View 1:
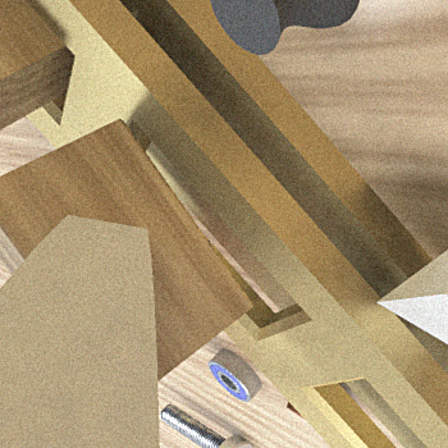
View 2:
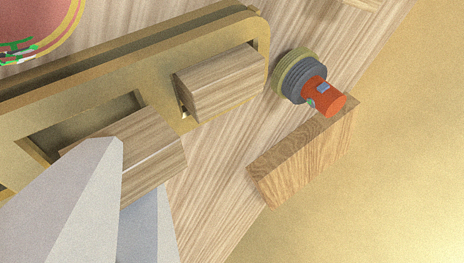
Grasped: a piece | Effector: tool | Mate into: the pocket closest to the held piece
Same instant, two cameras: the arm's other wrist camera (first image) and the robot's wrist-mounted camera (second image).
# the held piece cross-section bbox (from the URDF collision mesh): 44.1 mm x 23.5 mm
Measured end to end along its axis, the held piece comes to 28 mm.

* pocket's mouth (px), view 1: (201, 243)
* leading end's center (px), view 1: (173, 227)
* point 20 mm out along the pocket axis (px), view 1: (130, 304)
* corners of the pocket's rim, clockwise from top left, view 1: (137, 131), (302, 314), (254, 334), (114, 181)
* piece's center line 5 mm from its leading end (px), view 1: (153, 239)
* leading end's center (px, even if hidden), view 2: (116, 141)
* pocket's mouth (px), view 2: (96, 135)
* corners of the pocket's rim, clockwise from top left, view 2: (21, 141), (135, 92), (152, 130), (60, 175)
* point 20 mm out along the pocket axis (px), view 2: (109, 165)
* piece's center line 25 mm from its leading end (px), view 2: (139, 175)
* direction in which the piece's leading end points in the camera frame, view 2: [-0.64, -0.59, 0.50]
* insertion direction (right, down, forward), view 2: [-0.55, -0.65, 0.53]
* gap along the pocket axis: 4.1 mm
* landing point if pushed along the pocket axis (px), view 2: (113, 135)
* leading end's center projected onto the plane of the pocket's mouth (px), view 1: (188, 215)
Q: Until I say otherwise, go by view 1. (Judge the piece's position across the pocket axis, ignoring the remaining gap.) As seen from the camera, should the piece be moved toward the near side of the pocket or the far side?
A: far
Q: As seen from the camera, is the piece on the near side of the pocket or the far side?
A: near
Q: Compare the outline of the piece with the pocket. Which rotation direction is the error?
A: Clockwise
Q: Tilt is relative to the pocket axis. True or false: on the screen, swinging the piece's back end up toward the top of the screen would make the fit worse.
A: True
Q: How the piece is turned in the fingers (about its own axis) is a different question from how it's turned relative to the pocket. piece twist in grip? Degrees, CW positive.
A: +16°
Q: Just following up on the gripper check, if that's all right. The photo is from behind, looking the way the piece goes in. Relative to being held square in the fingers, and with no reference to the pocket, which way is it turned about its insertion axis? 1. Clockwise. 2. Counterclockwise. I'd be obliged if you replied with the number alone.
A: 1
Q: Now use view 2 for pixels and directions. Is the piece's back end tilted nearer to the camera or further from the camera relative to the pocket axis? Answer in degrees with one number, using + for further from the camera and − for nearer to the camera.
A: -1
